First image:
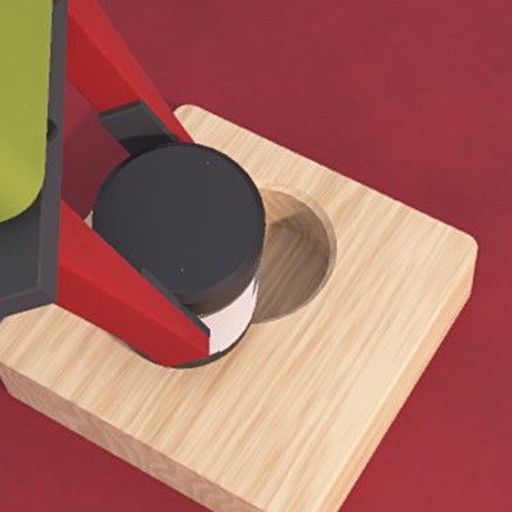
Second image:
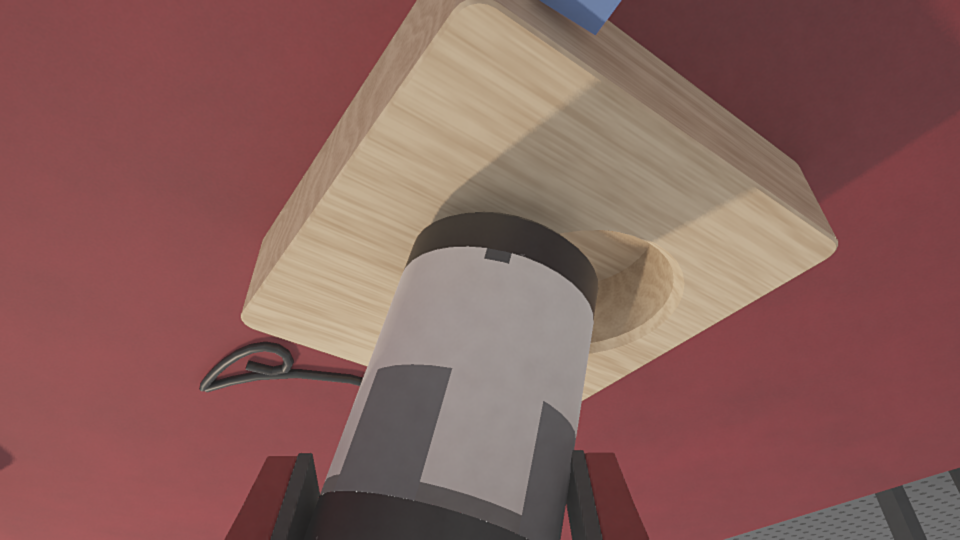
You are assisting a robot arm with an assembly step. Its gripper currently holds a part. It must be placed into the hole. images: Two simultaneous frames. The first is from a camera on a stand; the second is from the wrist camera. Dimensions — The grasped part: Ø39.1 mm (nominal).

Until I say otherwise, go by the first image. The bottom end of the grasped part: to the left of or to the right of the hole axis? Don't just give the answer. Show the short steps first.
Leading end at [183, 300], hole at [251, 248]
Gap along the axis ≈ 5.7 mm
Pushed straight in, it lands at [185, 310]
Its miss has a component of 75.5 px to the left
Scale that way ≈ 3.58 px/mm
Offset = 75.5 / 3.58 = 21.1 mm
Final answer: left
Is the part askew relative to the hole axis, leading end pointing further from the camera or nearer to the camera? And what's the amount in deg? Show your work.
Leading end at [183, 300]
50 mm back along its center line: [180, 242]
If it were straight, that would be at [160, 198]
The difference has a component of 43.5 px nearer to the camera
At about 3.47 px/mm, that's 43.5 / 3.47 = 12.5 mm
Its back end leans asin(12.5 / 50) = 14° that way, so its leading end points further from the camera
Final answer: further, 14°
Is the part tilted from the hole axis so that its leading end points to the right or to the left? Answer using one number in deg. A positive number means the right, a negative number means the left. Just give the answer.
-4
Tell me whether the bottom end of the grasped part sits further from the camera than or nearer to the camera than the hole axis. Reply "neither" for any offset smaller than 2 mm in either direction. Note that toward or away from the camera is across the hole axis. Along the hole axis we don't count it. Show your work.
The first image: leading end at [183, 300], hole at [251, 248]
The second image: leading end at [505, 267], hole at [579, 300]
Let g be the gap along the axis, d the offset away from the first image's camera, and s the offset to the right in the first image
s ≈ -21.1 mm
In the first image it looks -11.7 mm out along the axis: 0.53 g + 0.85 d + 0.05 s = -11.7
In the second image it looks -8.8 mm out along the axis: 0.81 g + 0.06 d + 0.59 s = -8.8
Solving: g = 5.7 mm, d = -16.1 mm
Final answer: nearer
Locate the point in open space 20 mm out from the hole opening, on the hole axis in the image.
[246, 210]
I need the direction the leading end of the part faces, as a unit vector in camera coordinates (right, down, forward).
[-0.10, 0.32, 0.94]
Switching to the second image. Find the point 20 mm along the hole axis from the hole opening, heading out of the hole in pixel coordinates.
[589, 373]
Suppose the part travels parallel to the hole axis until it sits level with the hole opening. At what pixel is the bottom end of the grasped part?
[504, 247]
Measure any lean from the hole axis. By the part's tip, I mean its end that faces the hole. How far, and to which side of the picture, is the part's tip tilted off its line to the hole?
15° to the right
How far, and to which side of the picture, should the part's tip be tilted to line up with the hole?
15° to the left
